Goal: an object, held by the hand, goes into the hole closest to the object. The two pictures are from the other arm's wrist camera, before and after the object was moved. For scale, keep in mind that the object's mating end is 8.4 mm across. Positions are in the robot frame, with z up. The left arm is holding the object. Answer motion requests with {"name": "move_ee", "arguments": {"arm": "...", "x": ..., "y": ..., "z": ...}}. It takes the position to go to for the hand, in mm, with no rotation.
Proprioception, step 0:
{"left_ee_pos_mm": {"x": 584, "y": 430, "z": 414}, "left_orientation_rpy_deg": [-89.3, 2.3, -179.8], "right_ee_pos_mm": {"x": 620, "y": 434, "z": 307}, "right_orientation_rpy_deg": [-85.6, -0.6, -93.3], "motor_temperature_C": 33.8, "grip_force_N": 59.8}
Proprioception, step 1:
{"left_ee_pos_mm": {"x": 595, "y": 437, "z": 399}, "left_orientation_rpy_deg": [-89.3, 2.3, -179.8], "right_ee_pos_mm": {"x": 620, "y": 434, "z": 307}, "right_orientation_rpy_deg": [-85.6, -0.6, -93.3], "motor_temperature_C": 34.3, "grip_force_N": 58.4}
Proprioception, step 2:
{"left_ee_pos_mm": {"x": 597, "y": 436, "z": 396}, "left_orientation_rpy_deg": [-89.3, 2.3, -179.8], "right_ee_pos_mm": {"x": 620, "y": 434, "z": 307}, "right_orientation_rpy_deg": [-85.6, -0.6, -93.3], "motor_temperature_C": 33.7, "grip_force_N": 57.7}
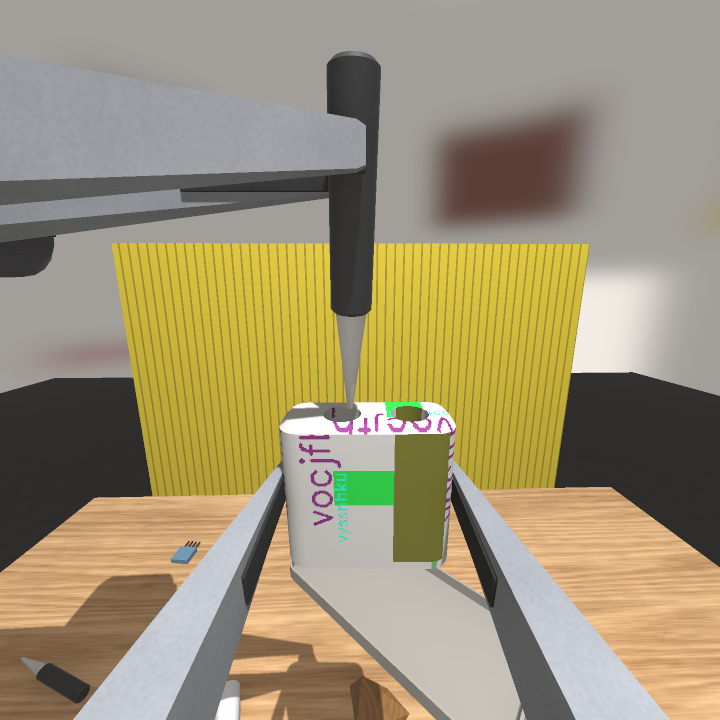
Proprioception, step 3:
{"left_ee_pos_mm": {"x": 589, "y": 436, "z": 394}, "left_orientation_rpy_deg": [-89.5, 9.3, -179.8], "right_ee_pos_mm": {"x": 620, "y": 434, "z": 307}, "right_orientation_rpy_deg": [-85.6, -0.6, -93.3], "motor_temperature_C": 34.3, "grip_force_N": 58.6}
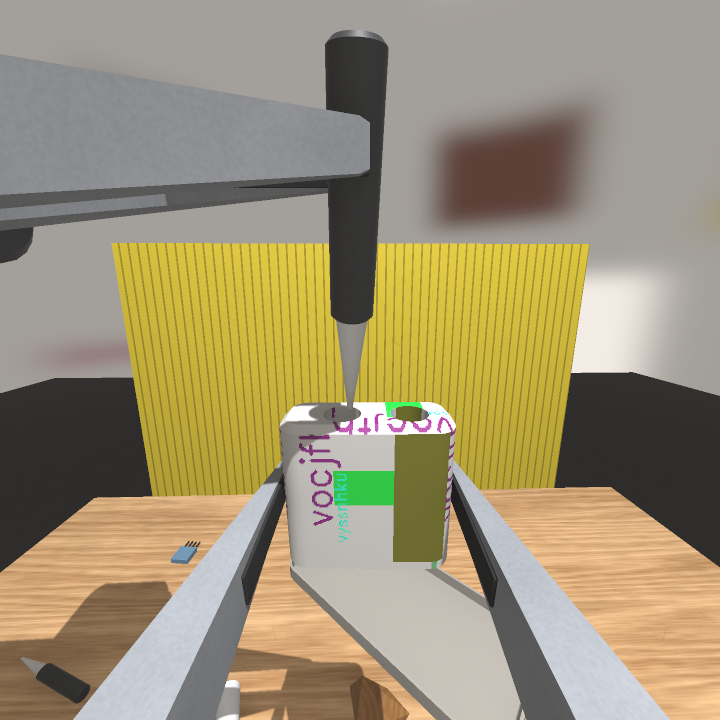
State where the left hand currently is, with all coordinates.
{"x": 589, "y": 436, "z": 394}
